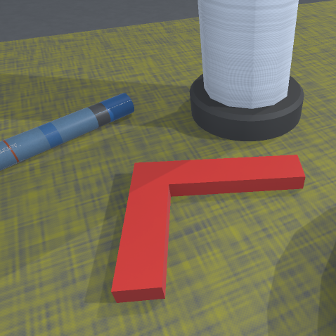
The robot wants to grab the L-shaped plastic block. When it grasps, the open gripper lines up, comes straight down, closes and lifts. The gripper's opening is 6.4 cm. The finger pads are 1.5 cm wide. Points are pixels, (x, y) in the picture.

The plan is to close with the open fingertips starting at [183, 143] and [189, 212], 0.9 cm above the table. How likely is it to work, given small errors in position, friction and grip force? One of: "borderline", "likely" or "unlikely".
borderline
